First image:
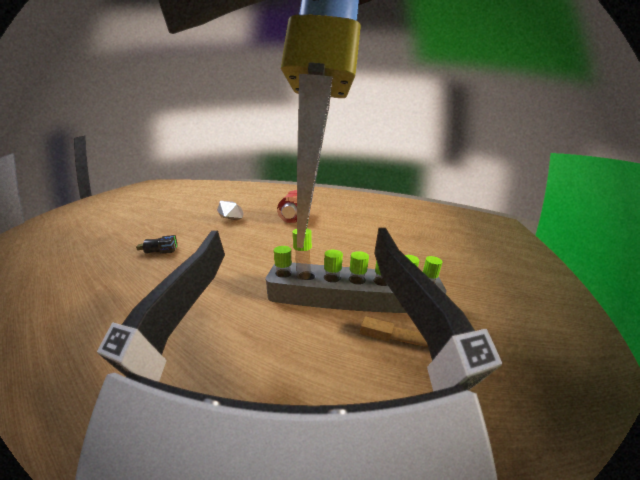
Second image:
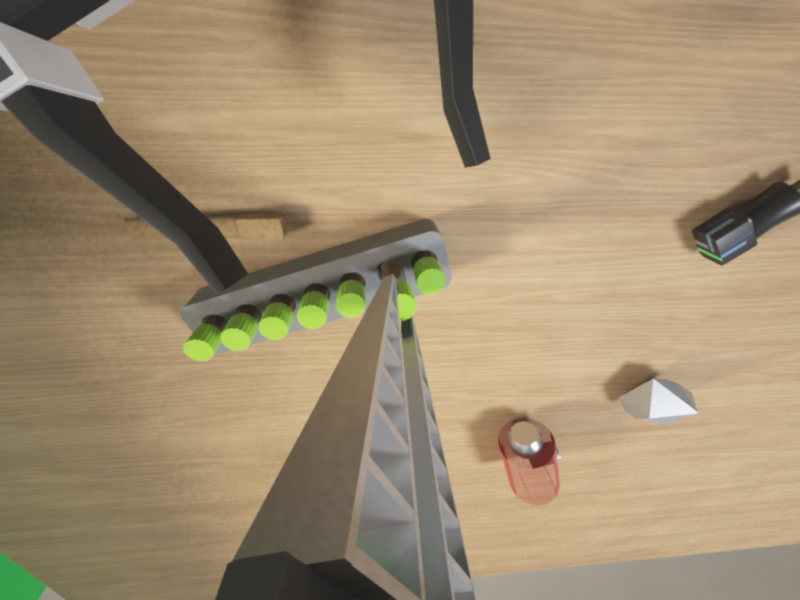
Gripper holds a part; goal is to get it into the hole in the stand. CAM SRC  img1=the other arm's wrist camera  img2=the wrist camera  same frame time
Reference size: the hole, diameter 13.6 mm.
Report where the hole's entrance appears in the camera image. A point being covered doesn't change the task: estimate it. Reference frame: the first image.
(307, 275)
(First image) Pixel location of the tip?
(303, 276)
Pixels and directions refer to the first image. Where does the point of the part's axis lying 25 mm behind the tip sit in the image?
(302, 251)
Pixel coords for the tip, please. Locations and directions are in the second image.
(391, 267)
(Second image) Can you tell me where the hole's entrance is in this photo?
(388, 272)
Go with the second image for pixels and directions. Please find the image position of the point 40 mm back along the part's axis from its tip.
(399, 304)
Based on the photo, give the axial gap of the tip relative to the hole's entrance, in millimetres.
0 mm
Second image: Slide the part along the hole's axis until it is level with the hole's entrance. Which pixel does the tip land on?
(391, 266)
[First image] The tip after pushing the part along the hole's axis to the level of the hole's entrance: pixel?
(303, 276)
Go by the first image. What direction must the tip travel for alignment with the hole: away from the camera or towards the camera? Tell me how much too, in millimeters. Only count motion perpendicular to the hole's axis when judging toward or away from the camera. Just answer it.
away, 2 mm
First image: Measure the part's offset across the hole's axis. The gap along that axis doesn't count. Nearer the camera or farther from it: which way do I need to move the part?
Farther from it.
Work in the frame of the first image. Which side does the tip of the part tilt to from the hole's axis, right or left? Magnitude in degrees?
right, 1 degree
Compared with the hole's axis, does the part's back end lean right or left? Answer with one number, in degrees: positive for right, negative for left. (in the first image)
-1
